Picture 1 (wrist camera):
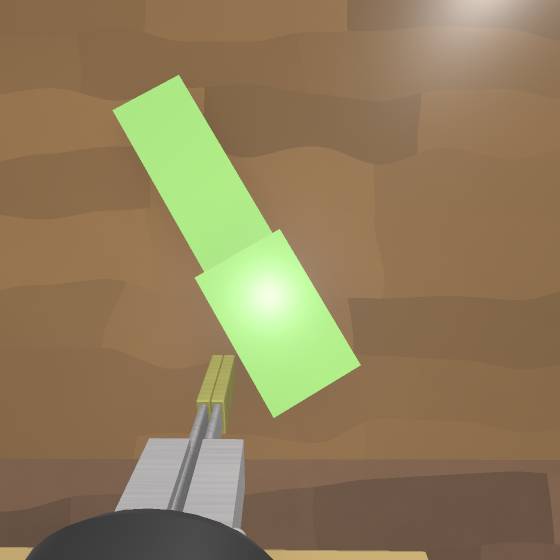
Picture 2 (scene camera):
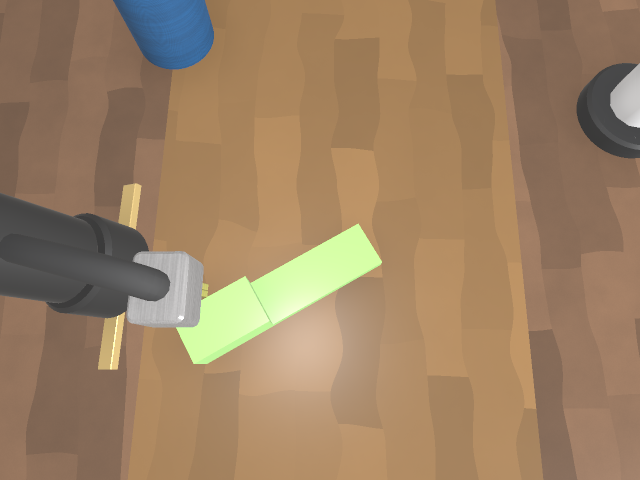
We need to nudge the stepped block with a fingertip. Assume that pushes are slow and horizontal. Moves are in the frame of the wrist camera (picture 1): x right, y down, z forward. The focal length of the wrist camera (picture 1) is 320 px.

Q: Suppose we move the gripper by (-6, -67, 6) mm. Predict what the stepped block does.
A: It slides, and turns clockwise by about 10° (seen from above).
